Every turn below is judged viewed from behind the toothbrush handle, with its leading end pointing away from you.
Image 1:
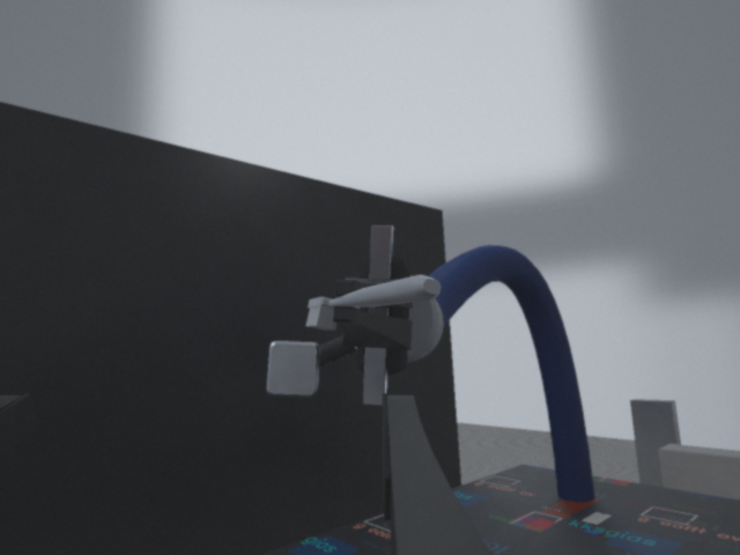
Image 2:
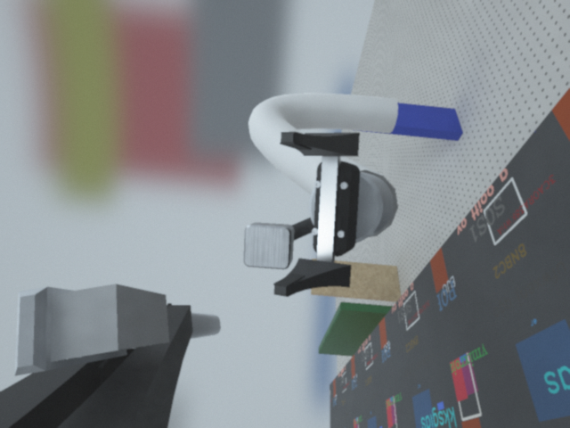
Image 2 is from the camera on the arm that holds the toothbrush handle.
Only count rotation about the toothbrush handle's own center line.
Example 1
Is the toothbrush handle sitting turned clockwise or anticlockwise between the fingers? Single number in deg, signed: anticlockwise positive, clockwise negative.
9
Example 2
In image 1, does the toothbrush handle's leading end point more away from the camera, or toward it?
toward
